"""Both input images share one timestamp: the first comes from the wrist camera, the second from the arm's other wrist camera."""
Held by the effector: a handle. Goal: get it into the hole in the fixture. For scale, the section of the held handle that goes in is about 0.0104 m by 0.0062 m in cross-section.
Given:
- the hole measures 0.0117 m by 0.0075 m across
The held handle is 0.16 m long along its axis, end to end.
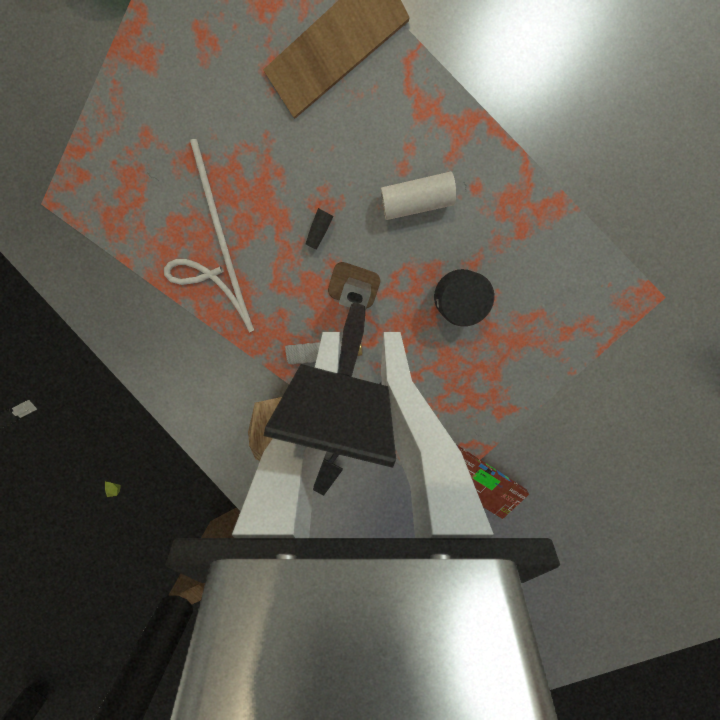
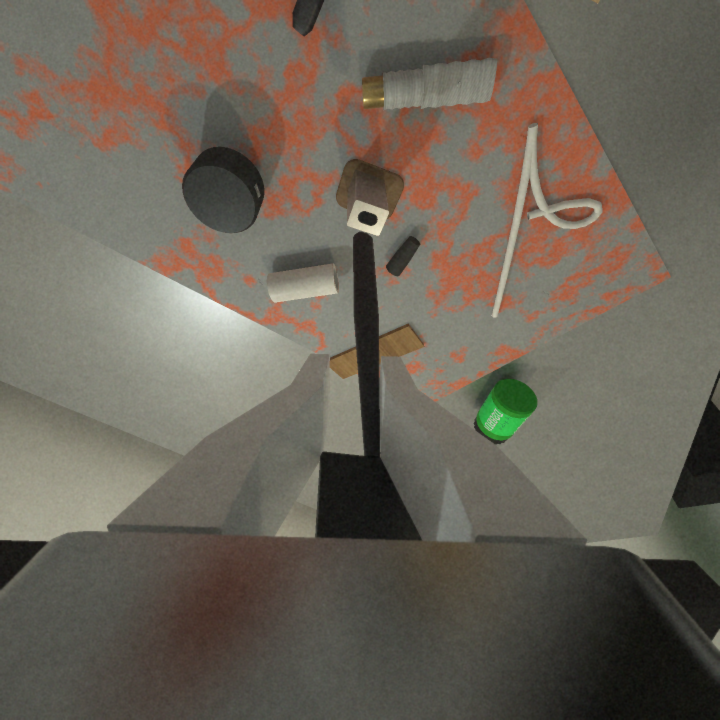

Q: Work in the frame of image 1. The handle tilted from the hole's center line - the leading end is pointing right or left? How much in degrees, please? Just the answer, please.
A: 0°

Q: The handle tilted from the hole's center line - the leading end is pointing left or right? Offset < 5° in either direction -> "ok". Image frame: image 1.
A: ok
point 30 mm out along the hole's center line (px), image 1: (352, 305)

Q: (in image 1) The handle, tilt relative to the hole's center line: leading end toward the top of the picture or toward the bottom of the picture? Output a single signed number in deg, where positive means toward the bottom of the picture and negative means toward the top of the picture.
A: 0
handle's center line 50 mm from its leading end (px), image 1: (354, 325)
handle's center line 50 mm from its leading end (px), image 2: (365, 298)

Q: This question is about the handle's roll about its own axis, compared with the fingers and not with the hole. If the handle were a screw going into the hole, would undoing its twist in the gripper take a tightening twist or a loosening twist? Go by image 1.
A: It would take a loosening twist of 15 degrees.
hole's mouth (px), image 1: (354, 297)
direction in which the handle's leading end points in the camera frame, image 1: [0.04, -0.32, 0.95]
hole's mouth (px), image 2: (367, 218)
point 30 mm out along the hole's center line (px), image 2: (369, 247)
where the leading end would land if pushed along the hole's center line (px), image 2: (362, 214)
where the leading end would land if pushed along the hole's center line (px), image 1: (359, 301)

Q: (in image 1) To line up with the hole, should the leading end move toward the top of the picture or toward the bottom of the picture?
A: up
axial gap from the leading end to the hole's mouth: 0.022 m
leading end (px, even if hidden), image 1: (358, 307)
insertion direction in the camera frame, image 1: [0.04, -0.32, 0.95]

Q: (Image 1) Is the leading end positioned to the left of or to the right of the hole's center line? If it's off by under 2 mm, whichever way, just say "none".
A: right
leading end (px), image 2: (362, 235)
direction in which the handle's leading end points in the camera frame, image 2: [-0.02, -0.76, 0.65]
